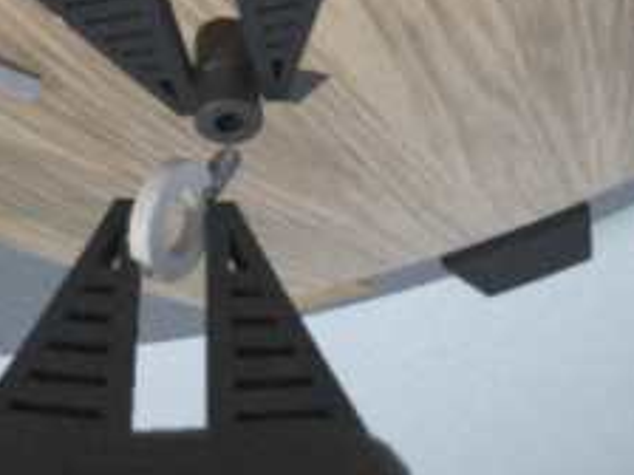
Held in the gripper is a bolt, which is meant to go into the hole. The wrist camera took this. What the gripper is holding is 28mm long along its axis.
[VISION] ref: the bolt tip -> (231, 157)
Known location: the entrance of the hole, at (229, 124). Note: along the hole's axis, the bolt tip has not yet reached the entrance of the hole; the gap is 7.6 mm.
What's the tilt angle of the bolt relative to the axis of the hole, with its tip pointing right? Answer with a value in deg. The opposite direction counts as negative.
28

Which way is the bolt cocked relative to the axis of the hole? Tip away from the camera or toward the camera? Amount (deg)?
Away, 16°

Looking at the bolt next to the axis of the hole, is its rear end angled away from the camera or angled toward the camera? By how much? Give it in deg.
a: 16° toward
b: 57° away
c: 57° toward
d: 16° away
a

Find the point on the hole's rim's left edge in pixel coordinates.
(213, 125)

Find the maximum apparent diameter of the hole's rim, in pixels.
32 px

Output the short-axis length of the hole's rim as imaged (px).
21 px

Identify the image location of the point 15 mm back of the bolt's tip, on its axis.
(187, 207)

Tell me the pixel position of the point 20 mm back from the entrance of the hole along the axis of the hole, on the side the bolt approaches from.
(233, 216)

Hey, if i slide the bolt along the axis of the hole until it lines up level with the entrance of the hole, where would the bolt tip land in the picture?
(229, 125)
